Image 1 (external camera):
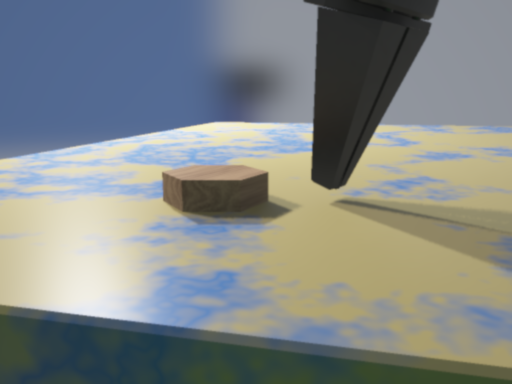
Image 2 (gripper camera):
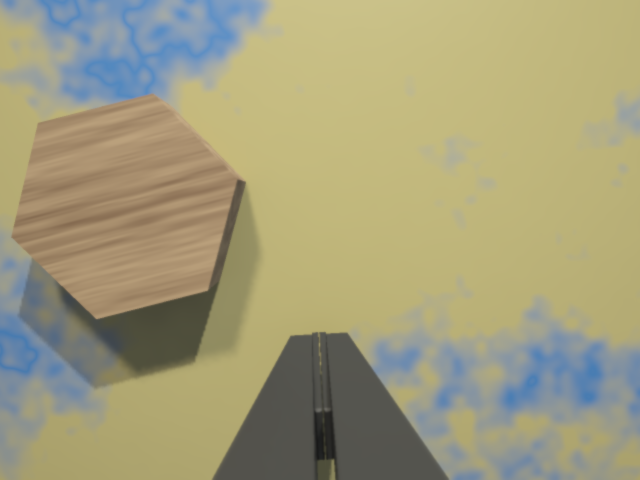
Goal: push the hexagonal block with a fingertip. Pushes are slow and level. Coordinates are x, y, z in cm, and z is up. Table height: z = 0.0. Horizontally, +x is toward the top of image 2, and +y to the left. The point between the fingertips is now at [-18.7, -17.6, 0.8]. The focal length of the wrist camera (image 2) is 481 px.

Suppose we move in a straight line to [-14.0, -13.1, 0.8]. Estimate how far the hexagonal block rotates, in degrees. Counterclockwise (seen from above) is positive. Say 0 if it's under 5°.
15
